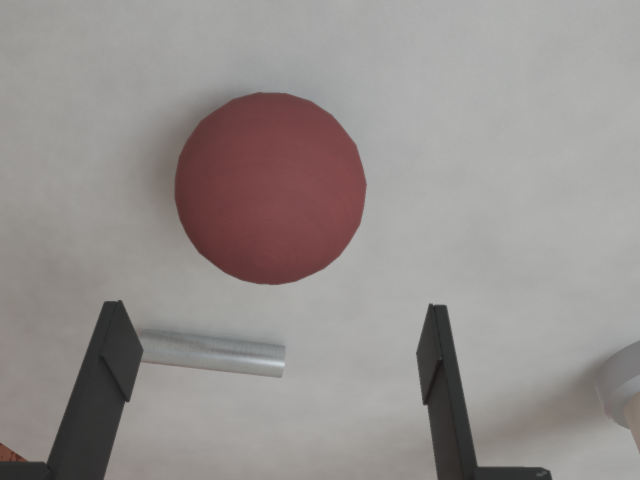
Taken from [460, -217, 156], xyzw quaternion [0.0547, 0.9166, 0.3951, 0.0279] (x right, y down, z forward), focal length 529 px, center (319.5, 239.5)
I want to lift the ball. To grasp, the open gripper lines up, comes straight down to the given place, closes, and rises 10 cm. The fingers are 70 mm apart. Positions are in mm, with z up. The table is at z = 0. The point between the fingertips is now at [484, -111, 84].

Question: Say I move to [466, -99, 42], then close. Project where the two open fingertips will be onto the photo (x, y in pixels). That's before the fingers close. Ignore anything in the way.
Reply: [237, 230] and [463, 232]

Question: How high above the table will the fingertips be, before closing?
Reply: 42 mm

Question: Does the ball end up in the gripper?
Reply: No.

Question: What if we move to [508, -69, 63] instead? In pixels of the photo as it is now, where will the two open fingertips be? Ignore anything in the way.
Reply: [126, 350] and [338, 352]

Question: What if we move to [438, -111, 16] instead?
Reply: [320, 140] and [537, 143]
